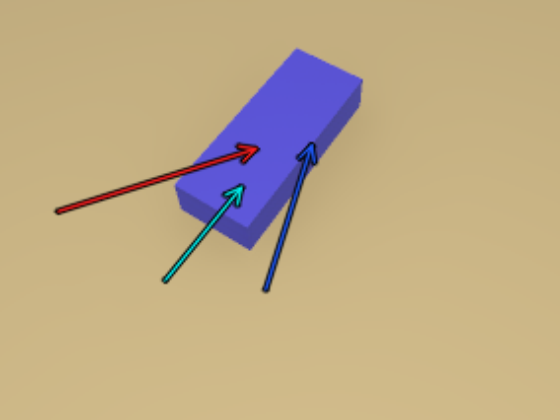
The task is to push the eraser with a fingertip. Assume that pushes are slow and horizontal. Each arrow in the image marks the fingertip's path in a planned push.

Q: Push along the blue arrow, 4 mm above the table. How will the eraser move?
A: It slides along with almost no turn.
